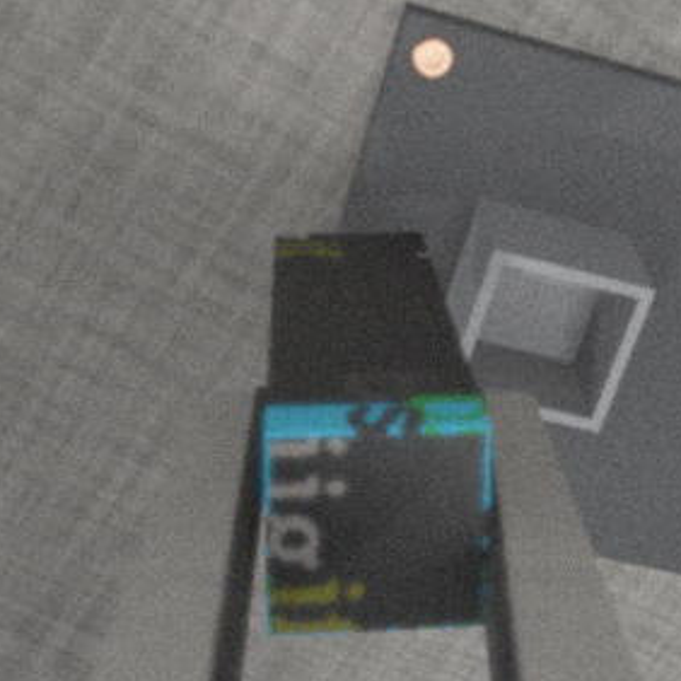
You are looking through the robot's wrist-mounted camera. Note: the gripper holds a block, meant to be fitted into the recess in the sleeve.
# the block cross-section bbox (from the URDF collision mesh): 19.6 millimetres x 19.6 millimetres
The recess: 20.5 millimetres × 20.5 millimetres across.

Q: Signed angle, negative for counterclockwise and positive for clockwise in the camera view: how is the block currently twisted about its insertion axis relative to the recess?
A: -15.4°

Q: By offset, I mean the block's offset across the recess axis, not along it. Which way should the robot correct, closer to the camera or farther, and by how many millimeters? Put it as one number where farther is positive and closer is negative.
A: +14 mm

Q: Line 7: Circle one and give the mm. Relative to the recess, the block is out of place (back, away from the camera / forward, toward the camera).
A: Forward, toward the camera, 14 mm

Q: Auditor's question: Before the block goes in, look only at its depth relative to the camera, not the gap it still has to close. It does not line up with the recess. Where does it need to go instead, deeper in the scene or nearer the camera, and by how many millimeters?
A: Deeper in the scene, 14 mm

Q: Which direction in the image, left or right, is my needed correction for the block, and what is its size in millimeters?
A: Right, 27 mm

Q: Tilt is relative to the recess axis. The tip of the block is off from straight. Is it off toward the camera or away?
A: away

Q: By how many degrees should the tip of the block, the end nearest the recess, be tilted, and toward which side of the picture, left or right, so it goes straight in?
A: 3.8° to the right

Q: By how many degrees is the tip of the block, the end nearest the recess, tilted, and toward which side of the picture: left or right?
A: 3.8° to the left
